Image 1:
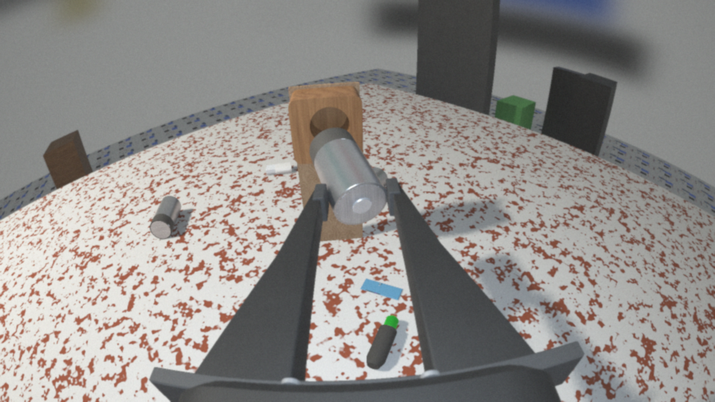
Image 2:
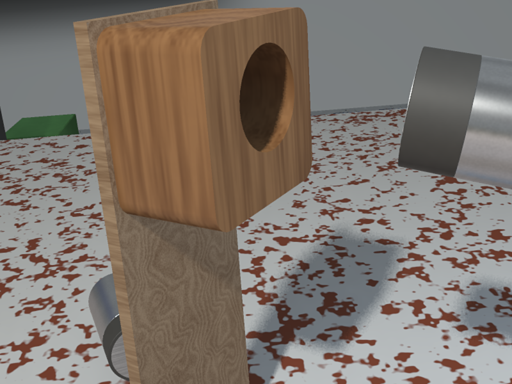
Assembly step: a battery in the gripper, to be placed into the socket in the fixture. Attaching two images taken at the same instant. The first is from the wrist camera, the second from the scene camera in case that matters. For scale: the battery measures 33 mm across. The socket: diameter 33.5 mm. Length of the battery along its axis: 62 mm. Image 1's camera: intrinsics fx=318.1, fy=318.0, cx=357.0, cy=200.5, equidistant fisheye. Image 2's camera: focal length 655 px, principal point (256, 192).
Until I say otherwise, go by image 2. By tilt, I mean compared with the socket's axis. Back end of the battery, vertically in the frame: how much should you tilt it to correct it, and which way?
6.8°, up
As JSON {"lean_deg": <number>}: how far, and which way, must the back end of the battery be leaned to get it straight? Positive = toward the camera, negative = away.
{"lean_deg": 15.4}
